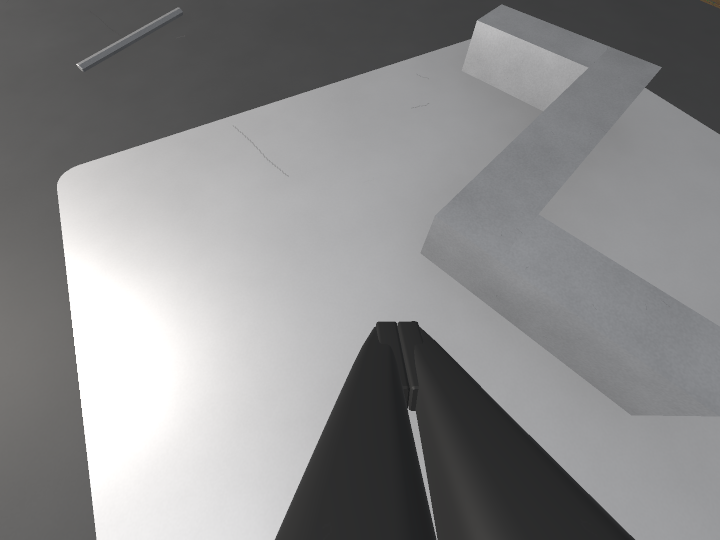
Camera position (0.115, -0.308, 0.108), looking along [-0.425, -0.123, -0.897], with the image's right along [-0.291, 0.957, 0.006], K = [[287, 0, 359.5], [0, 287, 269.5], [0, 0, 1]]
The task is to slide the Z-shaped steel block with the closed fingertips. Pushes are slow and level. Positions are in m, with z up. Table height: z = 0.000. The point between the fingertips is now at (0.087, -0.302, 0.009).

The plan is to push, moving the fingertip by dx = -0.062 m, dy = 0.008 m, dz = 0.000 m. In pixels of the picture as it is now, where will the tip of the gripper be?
(448, 200)

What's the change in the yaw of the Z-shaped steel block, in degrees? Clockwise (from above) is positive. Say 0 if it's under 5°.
7
